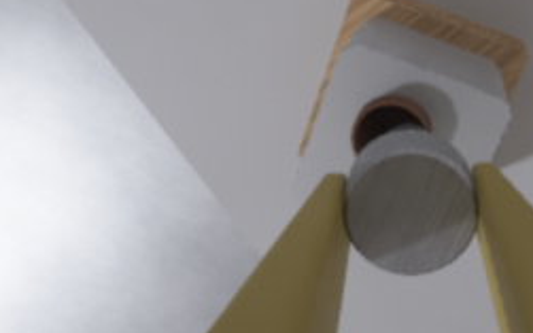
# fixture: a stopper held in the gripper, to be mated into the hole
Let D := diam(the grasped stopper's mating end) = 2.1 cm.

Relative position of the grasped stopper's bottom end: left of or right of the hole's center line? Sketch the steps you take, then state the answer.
Tip at x=408, y=153, hole at x=390, y=140
Gap along the axis ≈ 20.5 mm
Pushed straight in, it lands at x=412, y=131
Its miss has a component of 19.4 px right
Scale that way ≈ 3.36 px/mm
Offset = 19.4 / 3.36 = 5.8 mm
Final answer: right
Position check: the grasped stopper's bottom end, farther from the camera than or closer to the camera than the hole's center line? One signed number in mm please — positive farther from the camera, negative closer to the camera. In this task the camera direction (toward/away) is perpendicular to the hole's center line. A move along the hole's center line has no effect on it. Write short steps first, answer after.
Tip at x=408, y=153, hole at x=390, y=140
Gap along the axis ≈ 20.5 mm
Pushed straight in, it lands at x=412, y=131
Its miss has a component of 12.9 px closer to the camera
Scale that way ≈ 3.21 px/mm
Offset = 12.9 / 3.21 = 4.0 mm
Final answer: -4.0
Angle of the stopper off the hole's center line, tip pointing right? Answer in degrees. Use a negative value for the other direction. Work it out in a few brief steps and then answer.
Tip at x=408, y=153
30 mm back along its center line: x=409, y=190
If it were straight, that would be at x=401, y=194
The difference has a component of 7.6 px right
At about 4.29 px/mm, that's 7.6 / 4.29 = 1.8 mm
Its rear end leans asin(1.8 / 30) = 3° that way, so its tip points left
Final answer: -3
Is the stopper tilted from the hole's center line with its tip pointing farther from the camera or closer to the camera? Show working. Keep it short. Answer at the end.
Tip at x=408, y=153
30 mm back along its center line: x=409, y=190
If it were straight, that would be at x=401, y=194
The difference has a component of 5.3 px closer to the camera
At about 3.98 px/mm, that's 5.3 / 3.98 = 1.3 mm
Its rear end leans asin(1.3 / 30) = 2° that way, so its tip points farther from the camera
Final answer: farther
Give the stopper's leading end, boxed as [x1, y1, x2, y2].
[378, 124, 438, 182]
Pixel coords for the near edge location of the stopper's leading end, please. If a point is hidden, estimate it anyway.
x=415, y=125
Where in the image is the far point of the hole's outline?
x=383, y=173
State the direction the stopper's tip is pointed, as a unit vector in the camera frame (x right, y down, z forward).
[0.04, -0.32, 0.94]
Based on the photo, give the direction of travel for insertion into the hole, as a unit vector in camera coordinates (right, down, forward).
[0.11, -0.35, 0.93]
